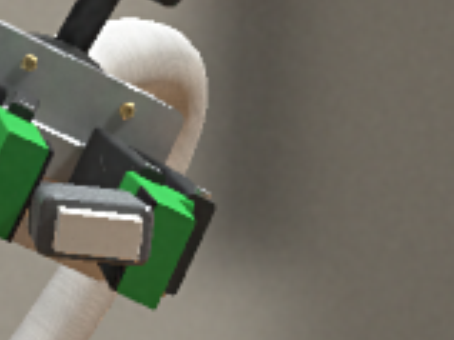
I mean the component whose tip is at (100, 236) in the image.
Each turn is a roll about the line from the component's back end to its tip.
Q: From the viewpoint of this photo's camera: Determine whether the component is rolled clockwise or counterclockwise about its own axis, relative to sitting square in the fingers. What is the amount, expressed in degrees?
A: counterclockwise, 18°
